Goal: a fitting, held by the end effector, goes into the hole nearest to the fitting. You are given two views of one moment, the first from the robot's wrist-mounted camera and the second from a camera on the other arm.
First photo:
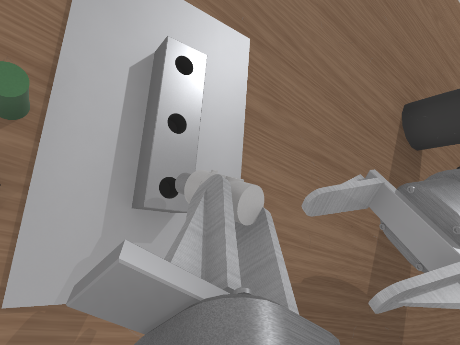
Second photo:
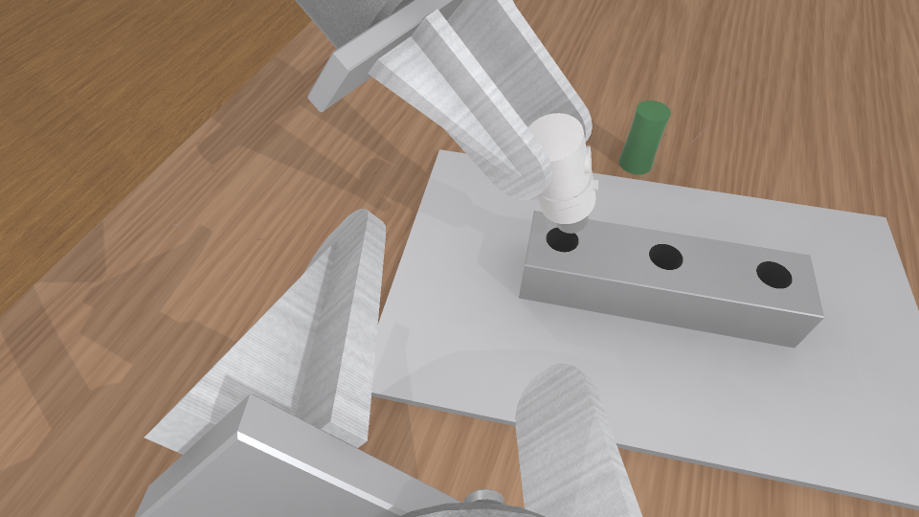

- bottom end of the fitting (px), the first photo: [183, 183]
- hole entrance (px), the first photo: [169, 187]
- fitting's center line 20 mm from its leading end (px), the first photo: [206, 190]
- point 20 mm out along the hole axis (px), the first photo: [184, 184]
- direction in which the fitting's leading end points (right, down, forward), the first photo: [-0.71, -0.17, 0.68]
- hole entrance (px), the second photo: [562, 239]
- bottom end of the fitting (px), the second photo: [572, 220]
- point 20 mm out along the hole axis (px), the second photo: [570, 204]
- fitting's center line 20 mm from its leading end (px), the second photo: [565, 191]
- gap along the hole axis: 0.014 m
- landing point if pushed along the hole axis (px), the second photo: [566, 243]
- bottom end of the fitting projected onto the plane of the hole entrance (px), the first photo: [172, 185]
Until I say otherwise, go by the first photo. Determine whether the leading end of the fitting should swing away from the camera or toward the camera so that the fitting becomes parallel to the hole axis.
away
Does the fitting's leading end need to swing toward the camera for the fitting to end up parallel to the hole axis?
no
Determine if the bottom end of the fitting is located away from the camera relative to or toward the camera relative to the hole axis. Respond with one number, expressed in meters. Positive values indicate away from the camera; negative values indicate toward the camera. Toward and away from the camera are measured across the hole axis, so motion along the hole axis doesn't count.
+0.002
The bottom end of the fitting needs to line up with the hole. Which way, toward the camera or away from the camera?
toward
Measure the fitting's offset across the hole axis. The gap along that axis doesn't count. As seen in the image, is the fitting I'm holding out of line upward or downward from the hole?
upward
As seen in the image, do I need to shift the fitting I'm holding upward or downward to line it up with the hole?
downward
